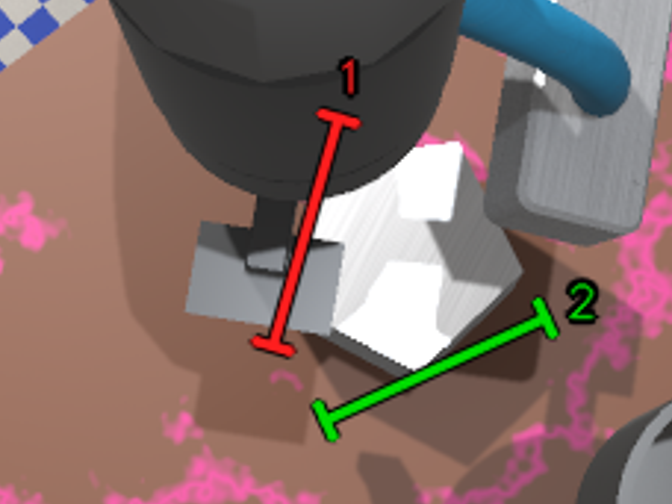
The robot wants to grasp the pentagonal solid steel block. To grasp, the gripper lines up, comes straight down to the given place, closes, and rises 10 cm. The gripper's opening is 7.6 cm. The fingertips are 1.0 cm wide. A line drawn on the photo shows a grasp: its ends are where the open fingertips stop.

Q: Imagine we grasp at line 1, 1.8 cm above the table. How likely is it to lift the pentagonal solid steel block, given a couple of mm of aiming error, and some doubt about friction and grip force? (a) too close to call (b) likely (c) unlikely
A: c
